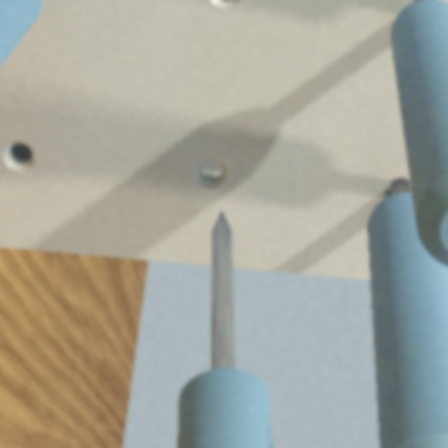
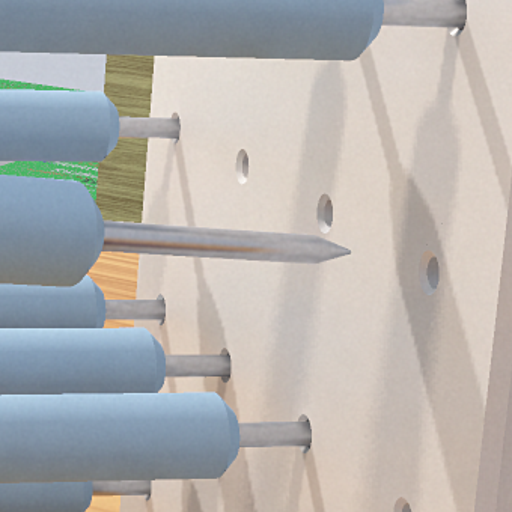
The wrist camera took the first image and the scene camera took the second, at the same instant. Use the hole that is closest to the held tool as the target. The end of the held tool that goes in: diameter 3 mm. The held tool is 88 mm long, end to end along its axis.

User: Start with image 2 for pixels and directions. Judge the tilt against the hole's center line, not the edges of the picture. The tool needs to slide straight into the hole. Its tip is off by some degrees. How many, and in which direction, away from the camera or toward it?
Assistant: 13.7 degrees, away from the camera.

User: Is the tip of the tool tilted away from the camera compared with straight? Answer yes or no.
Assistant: yes

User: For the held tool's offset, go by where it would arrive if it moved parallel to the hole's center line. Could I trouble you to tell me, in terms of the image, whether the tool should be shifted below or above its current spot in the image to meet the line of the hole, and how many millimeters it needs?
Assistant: Below, 2.1 mm

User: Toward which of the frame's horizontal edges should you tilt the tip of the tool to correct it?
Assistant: Toward the top edge

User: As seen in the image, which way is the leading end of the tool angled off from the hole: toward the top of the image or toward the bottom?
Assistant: bottom

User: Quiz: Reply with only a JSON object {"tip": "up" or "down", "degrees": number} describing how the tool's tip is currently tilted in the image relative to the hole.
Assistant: {"tip": "down", "degrees": 2.8}

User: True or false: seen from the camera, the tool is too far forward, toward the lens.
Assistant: True

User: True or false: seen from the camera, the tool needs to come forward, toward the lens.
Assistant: False
